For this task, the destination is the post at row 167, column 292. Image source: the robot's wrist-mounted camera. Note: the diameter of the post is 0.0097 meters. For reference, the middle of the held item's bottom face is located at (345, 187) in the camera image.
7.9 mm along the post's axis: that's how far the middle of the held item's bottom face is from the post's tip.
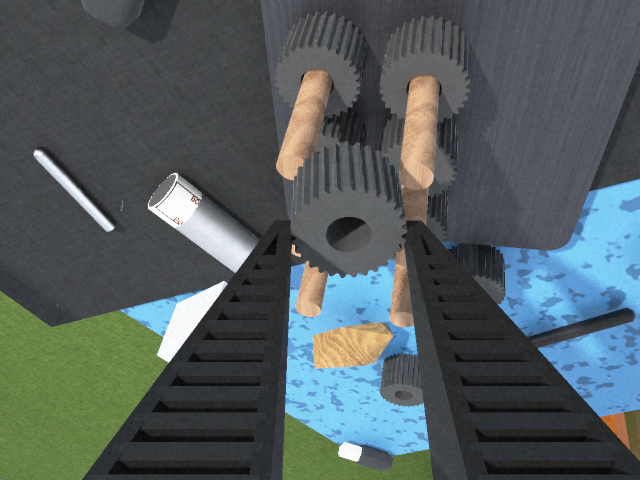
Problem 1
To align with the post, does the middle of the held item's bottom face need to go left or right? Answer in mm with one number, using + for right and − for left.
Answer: -15.7

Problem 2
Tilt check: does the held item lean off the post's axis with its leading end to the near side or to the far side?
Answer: Far side

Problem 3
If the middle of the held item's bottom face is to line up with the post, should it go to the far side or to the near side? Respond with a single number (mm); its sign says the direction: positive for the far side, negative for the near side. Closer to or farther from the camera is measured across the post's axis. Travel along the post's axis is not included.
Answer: +5.1

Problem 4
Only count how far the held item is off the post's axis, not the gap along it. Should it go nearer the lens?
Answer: No
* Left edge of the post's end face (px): (276, 163)
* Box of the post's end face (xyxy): [276, 155, 309, 180]
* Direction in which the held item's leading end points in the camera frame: [0.00, -0.63, 0.78]
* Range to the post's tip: 17.7 cm
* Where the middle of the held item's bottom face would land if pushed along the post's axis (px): (349, 168)
